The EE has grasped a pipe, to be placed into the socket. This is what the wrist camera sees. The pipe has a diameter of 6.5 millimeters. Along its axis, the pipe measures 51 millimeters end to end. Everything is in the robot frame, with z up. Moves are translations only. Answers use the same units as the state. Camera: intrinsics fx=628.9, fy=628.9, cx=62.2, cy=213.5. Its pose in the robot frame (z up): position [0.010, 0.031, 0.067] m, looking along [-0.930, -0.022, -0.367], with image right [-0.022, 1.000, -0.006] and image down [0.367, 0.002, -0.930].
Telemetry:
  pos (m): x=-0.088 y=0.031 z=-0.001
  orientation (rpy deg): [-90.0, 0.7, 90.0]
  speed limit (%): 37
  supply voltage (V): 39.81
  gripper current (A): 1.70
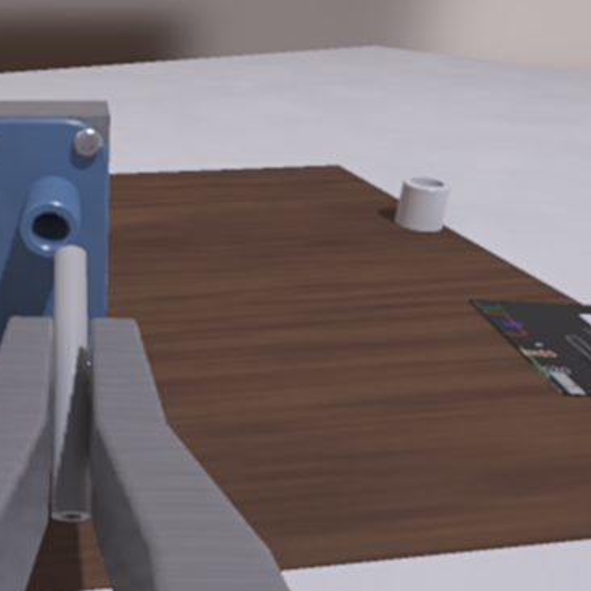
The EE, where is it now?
x=-0.088 y=0.031 z=-0.001

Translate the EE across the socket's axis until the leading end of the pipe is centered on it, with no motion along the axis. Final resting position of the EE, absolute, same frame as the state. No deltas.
x=-0.088 y=0.026 z=-0.001
